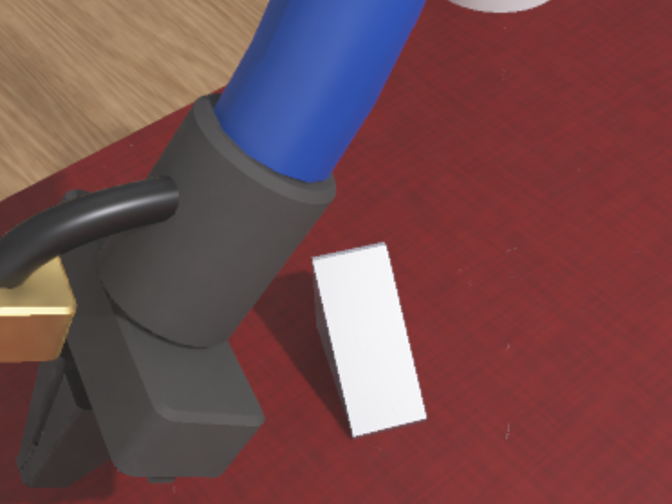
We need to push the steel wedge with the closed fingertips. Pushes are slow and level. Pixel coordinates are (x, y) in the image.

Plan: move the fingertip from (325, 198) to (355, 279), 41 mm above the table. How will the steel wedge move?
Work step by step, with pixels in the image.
In the image, it goes mostly down.
The center of mass is at (363, 333). Projected to the push's height, it's at (362, 299).
The push's line passes through the center of mass.
Pushing down, through the center of mass, slides it with almost no turn.
Answer: It slides along with almost no turn.
